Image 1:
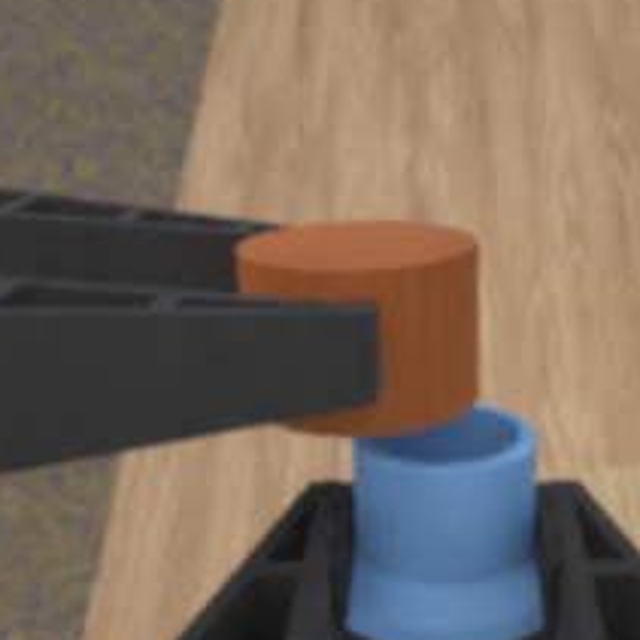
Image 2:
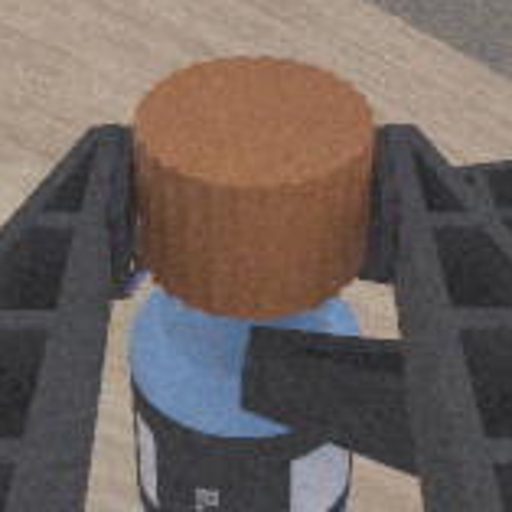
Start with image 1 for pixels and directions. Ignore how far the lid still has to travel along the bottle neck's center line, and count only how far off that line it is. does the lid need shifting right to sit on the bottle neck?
yes
